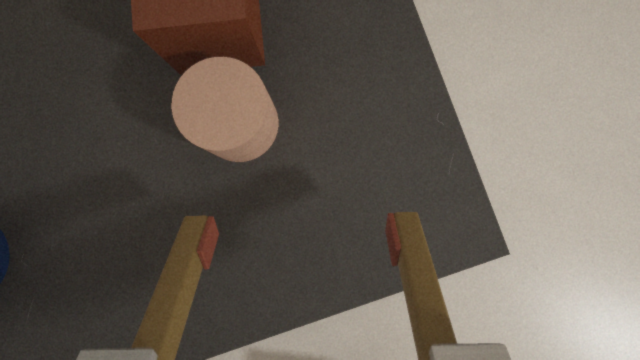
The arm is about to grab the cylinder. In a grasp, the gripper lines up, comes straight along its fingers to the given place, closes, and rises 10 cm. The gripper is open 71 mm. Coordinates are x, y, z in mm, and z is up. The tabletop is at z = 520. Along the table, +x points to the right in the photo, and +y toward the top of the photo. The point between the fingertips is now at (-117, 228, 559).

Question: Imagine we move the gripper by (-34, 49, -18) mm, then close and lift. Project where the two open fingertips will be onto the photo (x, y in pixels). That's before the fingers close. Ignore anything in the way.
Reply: (161, 121) and (307, 118)

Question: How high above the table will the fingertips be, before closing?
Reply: 21 mm

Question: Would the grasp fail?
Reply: No

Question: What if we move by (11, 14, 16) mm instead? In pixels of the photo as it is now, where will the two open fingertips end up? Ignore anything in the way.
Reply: (234, 188) and (423, 185)

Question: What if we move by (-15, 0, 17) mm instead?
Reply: (161, 226) and (353, 223)
